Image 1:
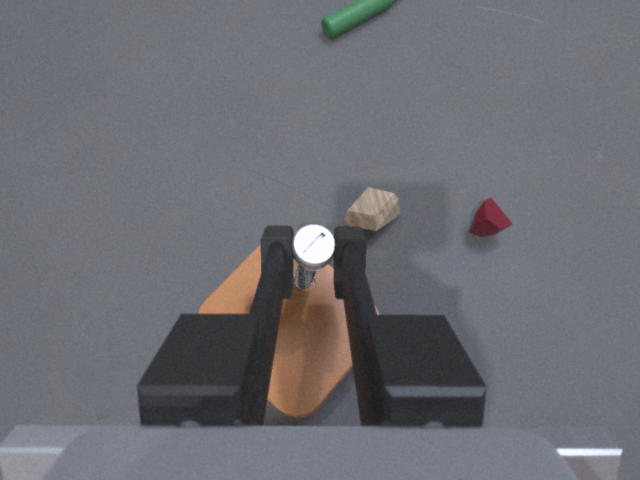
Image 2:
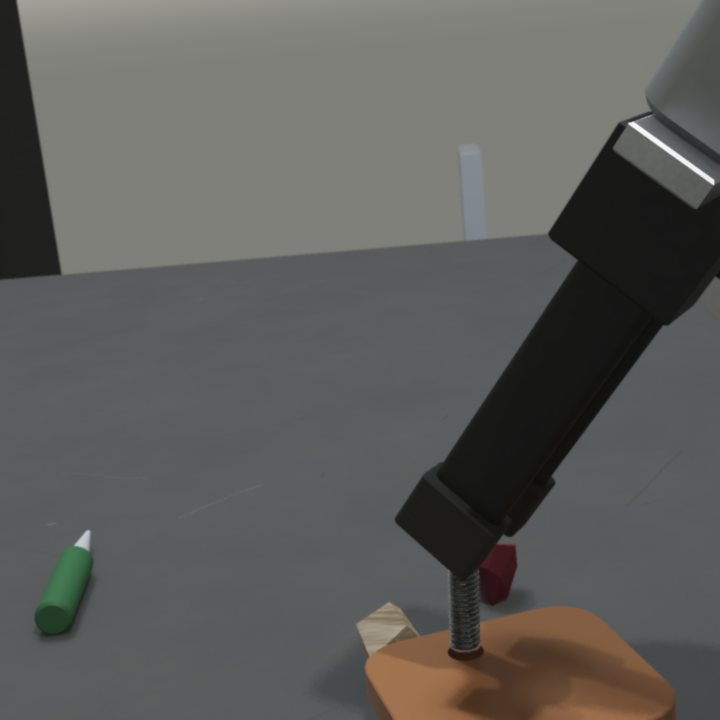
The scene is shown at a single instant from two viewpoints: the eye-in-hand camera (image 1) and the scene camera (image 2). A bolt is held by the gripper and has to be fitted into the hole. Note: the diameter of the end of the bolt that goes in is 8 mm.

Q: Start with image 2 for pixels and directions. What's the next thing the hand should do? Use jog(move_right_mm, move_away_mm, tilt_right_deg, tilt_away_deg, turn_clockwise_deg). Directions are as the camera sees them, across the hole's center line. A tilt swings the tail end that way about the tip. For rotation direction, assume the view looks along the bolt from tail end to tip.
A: jog(0.1, 0.7, -3, -5, 0)
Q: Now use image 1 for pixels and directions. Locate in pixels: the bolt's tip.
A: (303, 280)
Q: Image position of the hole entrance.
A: (304, 281)
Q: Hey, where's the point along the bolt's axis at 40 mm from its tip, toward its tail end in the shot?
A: (312, 250)
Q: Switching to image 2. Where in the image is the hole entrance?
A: (465, 651)
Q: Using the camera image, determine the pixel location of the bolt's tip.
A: (464, 646)
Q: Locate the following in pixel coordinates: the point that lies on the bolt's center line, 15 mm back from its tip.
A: (463, 590)
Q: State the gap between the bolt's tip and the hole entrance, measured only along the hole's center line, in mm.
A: 1.8 mm
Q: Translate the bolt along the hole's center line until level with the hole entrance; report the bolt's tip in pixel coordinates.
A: (465, 652)
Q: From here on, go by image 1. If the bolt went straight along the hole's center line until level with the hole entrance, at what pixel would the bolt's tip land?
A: (303, 281)
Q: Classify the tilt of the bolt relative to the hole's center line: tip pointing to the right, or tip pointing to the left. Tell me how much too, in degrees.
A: left, 6 degrees
